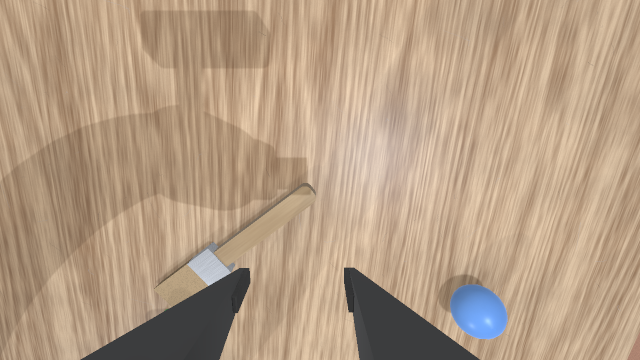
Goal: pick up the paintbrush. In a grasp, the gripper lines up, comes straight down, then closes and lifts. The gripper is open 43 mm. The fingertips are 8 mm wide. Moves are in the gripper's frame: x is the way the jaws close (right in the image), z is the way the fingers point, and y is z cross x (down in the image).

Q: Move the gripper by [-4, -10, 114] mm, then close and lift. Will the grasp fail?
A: Yes.

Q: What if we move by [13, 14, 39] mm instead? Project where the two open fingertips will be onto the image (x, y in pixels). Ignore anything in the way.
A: [288, 257] and [357, 256]

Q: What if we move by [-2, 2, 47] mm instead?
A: [266, 233] and [334, 233]

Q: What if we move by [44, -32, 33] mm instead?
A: [340, 188] and [417, 188]

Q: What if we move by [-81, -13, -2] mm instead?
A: [59, 251] and [158, 251]
